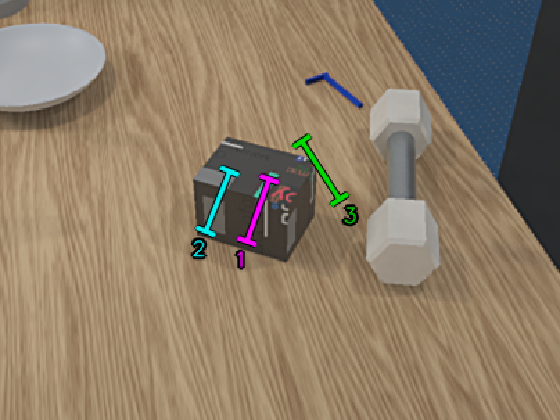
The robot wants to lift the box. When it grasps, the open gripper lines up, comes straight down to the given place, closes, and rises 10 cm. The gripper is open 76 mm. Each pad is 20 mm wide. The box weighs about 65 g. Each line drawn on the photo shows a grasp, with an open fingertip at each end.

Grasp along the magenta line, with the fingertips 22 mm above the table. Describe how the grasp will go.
It's held firmly, and lifts cleanly.
